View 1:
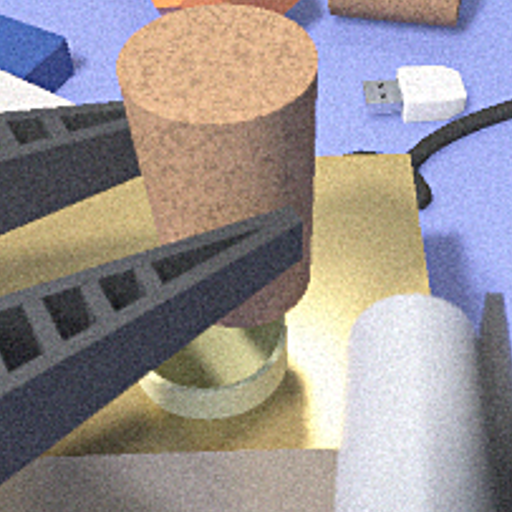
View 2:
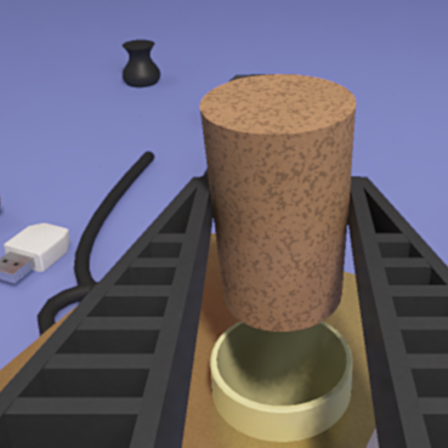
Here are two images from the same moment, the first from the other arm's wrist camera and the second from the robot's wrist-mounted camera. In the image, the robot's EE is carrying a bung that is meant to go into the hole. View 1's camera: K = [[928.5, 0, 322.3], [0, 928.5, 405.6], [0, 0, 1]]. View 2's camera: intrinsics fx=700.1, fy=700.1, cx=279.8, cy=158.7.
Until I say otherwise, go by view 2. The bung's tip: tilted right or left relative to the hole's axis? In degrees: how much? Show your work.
Tip at x=282, y=291
30 mm back along its center line: x=279, y=169
If it were straight, that would be at x=283, y=169
The difference has a component of 3.5 px left
At about 5.07 px/mm, that's 3.5 / 5.07 = 0.7 mm
Its upper end leans asin(0.7 / 30) = 1° that way, so its tip points right
Answer: Right, 1 degree

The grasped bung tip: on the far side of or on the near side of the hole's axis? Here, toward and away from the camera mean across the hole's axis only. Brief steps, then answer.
View 2: tip at x=282, y=291, hole at x=281, y=356
View 1: tip at x=240, y=275, hole at x=207, y=328
Let g be the gap along the axis, d the offset away from view 2's camera, and s the offset to the right in view 2
s ≈ 0.2 mm
In view 2 it looks 13.5 mm out along the axis: 0.73 g + 0.68 d = 13.5
In view 1 it looks 7.4 mm across the axis (right is positive): 0.95 d + 0.32 s = 7.4
Solving: g = 11.3 mm, d = 7.7 mm
Answer: Far side
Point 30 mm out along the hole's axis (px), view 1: x=190, y=212
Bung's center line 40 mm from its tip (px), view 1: x=220, y=87
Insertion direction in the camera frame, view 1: [-0.01, 0.57, 0.82]
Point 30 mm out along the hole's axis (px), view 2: x=281, y=238
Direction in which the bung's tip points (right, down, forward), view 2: [0.02, 0.89, 0.46]
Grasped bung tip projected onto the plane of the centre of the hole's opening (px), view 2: x=282, y=332
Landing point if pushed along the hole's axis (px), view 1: x=244, y=314

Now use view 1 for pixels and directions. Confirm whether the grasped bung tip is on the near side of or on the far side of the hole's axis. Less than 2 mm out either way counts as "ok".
Far side

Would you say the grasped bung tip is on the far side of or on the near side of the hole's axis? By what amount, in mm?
Far side, 2.5 mm
